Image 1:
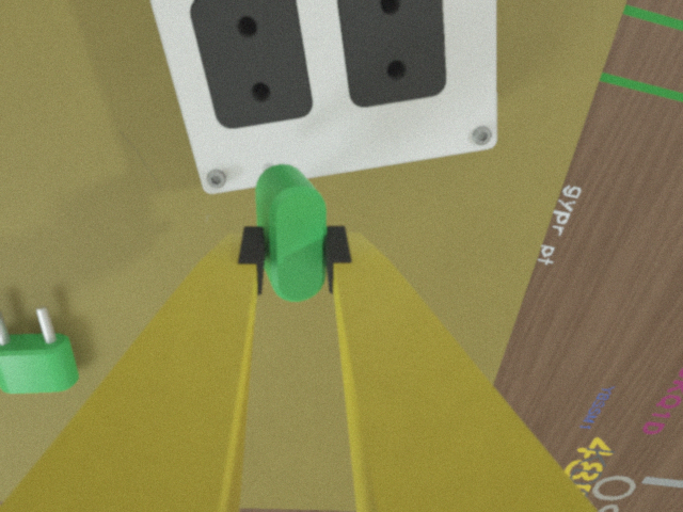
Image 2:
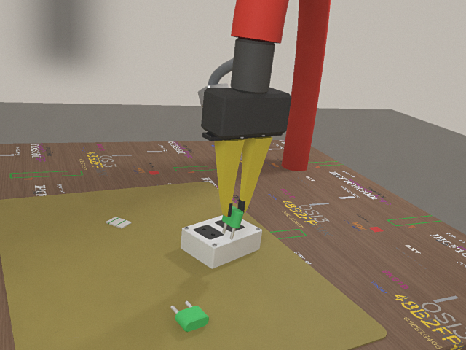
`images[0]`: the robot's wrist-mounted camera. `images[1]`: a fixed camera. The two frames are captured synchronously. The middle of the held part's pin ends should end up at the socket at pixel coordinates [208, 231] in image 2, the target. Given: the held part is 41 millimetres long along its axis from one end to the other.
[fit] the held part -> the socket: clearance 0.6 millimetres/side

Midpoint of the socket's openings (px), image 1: [254, 60]
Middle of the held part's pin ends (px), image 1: [270, 197]
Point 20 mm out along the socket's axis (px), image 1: [249, 72]
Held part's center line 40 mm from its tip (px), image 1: [299, 247]
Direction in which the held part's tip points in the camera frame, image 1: [-0.30, -0.42, 0.86]
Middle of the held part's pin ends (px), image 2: [227, 236]
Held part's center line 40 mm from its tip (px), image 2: [234, 209]
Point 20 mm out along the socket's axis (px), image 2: [209, 219]
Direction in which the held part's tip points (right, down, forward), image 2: [-0.26, 0.95, 0.17]
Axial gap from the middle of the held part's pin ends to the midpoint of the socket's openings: 11.6 mm
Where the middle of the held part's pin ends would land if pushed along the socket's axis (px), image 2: [226, 243]
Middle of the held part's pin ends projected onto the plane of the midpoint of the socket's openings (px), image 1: [271, 184]
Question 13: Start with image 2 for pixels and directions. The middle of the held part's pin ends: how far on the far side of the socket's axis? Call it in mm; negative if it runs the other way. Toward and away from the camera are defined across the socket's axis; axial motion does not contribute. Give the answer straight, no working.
-29.9
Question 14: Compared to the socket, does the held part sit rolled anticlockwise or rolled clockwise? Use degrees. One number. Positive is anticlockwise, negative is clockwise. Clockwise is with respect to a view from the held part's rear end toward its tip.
-10
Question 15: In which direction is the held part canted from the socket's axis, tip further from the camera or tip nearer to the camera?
Nearer
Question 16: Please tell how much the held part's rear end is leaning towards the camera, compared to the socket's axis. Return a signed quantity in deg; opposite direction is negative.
-10
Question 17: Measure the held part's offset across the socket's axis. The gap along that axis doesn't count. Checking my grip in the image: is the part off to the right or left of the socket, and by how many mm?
Right, 26.6 mm
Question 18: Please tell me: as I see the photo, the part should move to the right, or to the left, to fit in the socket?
To the left
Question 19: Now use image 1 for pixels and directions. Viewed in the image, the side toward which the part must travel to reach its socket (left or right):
Left
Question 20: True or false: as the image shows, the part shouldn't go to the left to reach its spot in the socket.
False
